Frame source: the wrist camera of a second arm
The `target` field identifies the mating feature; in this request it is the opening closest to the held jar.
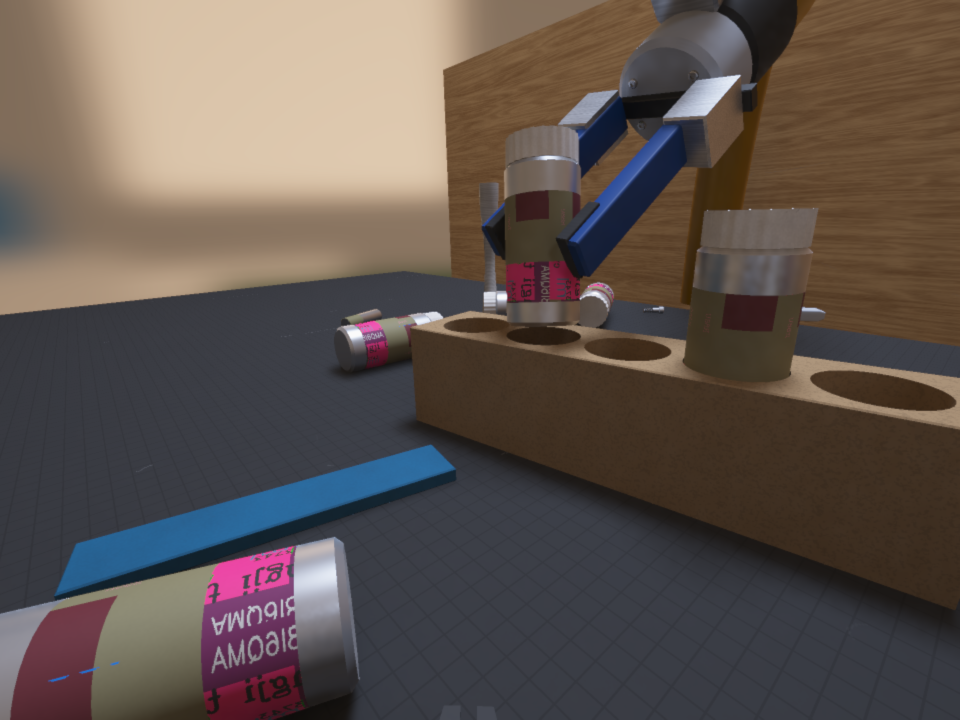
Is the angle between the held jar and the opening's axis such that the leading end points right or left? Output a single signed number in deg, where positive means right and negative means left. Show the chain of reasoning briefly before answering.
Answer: Leading end at (543, 324)
50 mm back along its center line: (542, 219)
If it were straight, that would be at (545, 217)
The difference has a component of 3.1 px left
At about 2.18 px/mm, that's 3.1 / 2.18 = 1.4 mm
Its top leans asin(1.4 / 50) = 2° that way, so its leading end points right
Answer: 2

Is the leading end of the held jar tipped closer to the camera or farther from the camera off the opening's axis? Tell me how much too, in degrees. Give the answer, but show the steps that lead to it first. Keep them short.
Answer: If it were straight, the held jar would be seen about 77° from end-on
It's seen about 87° from end-on
Its top leans 87 - 77 = 10° farther from the camera, so its leading end points closer to the camera
Answer: closer, 10°
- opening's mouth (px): (543, 335)
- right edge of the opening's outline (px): (580, 335)
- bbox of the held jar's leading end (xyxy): [511, 323, 575, 326]
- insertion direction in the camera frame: [0.02, 0.95, 0.30]
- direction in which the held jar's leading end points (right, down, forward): [0.03, 0.99, 0.13]
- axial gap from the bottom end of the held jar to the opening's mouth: 5.3 mm
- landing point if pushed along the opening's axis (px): (542, 335)
